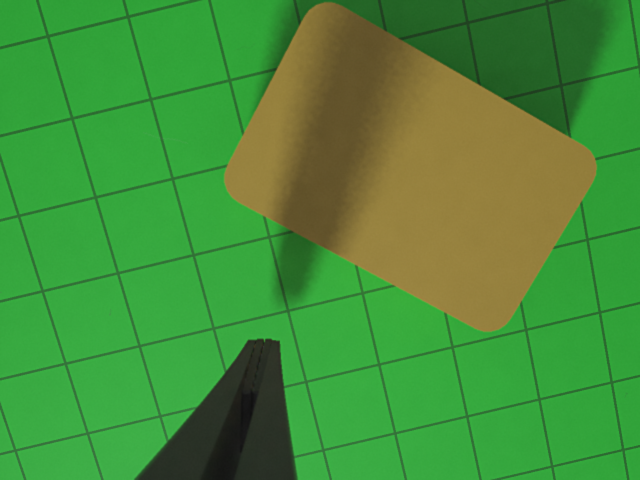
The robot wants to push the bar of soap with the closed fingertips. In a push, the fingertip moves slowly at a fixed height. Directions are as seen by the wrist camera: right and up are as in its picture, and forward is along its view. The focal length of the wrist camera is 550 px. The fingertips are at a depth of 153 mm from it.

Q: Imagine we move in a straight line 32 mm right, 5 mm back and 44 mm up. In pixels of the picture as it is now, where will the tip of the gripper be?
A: [381, 204]

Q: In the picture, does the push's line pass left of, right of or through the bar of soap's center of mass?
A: Through it

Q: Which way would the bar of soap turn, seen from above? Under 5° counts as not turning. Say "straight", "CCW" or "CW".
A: straight

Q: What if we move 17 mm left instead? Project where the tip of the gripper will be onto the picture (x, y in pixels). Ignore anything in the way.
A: [202, 362]
